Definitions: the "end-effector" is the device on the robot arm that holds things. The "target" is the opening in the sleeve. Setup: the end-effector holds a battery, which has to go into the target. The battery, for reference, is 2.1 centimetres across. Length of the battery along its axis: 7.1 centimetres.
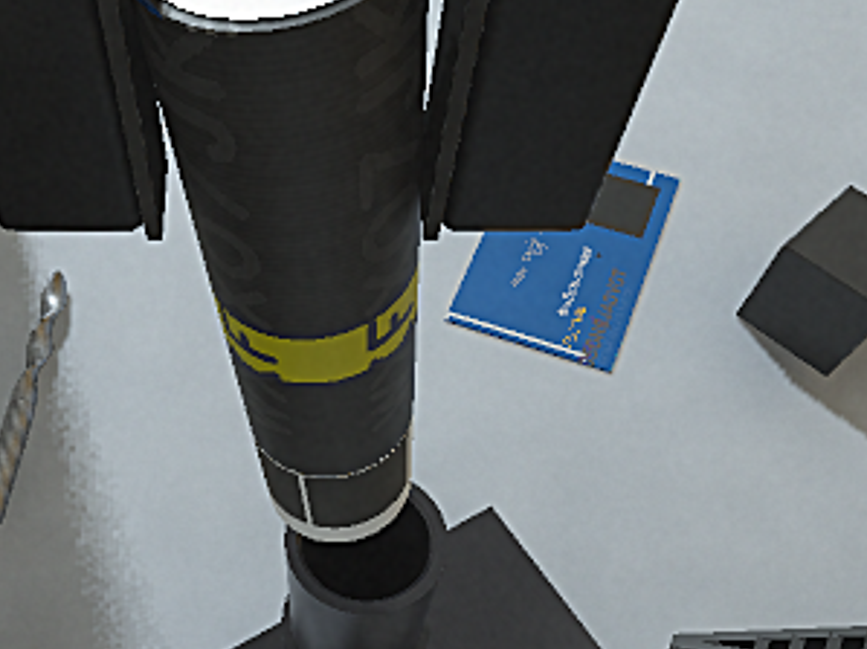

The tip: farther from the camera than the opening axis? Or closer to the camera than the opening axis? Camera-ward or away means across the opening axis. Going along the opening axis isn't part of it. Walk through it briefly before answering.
Tip at [339, 479], opening at [366, 539]
Gap along the axis ≈ 19.8 mm
Pushed straight in, it lands at [336, 541]
Its miss has a component of 4.4 px closer to the camera
Scale that way ≈ 5.27 px/mm
Offset = 4.4 / 5.27 = 0.8 mm
Answer: Closer
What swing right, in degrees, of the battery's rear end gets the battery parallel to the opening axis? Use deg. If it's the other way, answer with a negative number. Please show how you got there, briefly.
Tip at [339, 479]
50 mm back along its center line: [303, 183]
If it were straight, that would be at [353, 180]
The difference has a component of 49.2 px left
At about 11.2 px/mm, that's 49.2 / 11.2 = 4.4 mm
Its rear end leans asin(4.4 / 50) = 5° that way, so its tip points right
Answer: 5
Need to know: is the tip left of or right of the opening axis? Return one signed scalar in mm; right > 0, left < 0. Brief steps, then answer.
Tip at [339, 479], opening at [366, 539]
Gap along the axis ≈ 19.8 mm
Pushed straight in, it lands at [336, 541]
Its miss has a component of 29.7 px left
Scale that way ≈ 5.9 px/mm
Offset = 29.7 / 5.9 = 5.0 mm
Answer: -5.0
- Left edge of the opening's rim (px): [301, 534]
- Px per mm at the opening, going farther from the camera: 5.3
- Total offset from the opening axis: 5.1 mm
